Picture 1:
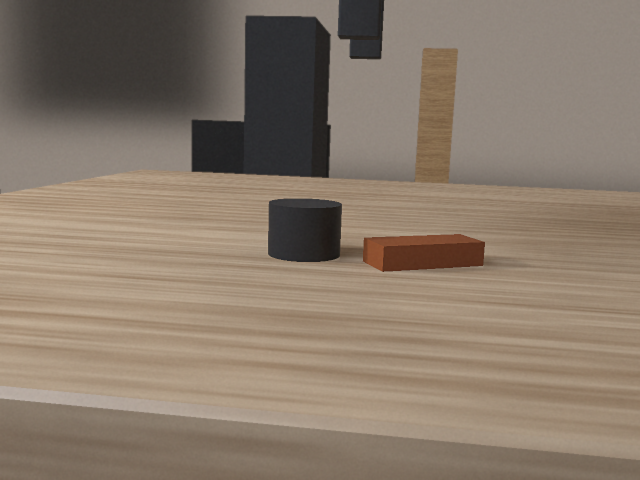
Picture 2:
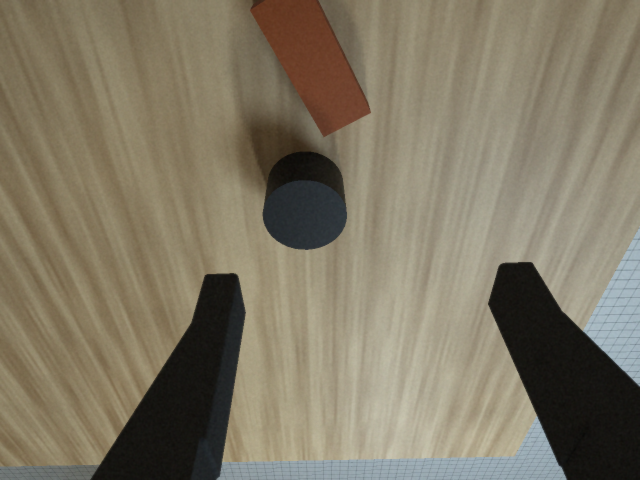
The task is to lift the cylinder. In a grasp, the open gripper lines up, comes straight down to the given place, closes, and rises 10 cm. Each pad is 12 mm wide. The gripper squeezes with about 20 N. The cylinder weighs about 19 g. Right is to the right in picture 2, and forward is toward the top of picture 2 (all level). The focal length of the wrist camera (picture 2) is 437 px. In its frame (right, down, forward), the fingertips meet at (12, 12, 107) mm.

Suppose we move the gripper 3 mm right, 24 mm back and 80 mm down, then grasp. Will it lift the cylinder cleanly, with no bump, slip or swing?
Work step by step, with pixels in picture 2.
Open fingertips: (278, 201) and (422, 195)
Their height above the table: 10 mm
Way in: a finger hits the cylinder at (272, 205).
Answer: No
